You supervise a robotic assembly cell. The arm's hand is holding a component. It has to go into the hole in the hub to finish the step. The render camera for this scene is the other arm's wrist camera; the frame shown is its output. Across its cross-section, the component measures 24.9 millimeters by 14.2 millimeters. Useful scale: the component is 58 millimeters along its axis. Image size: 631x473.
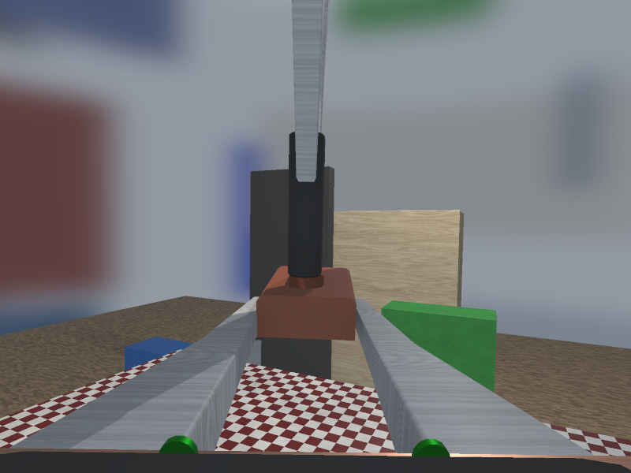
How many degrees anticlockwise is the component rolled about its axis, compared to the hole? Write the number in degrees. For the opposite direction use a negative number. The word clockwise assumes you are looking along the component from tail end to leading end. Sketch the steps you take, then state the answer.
Across its leading end, its midline runs from [291, 270] to [319, 271]
Matched to the hole, that would run from [291, 270] to [319, 271]
So it's rolled about 0°
=> 0
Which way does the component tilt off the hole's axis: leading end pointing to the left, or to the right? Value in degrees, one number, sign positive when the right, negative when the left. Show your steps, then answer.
Leading end at [305, 271]
30 mm back along its center line: [306, 202]
If it were straight, that would be at [306, 202]
The difference has a component of 0.0 px to the left
At about 2.34 px/mm, that's 0.0 / 2.34 = 0.0 mm
Its tail end leans asin(0.0 / 30) = 0° that way
=> 0
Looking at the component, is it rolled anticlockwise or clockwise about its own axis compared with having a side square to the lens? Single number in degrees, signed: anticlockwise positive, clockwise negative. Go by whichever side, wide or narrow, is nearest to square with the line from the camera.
-4
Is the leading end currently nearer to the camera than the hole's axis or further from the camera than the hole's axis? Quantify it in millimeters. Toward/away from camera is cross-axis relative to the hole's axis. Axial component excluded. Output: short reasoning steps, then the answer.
Leading end at [305, 271], hole at [305, 280]
Gap along the axis ≈ 4.1 mm
Pushed straight in, it lands at [305, 280]
Its miss has a component of 0.0 px nearer to the camera
Scale that way ≈ 0.57 px/mm
Offset = 0.0 / 0.57 = 0.0 mm
=> 0.0 mm
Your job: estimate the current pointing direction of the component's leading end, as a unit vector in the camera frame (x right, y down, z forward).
[-0.02, 0.99, 0.16]
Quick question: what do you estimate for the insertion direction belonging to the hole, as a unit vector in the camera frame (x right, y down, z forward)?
[-0.02, 0.99, 0.16]
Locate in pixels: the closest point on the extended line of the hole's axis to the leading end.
[305, 271]
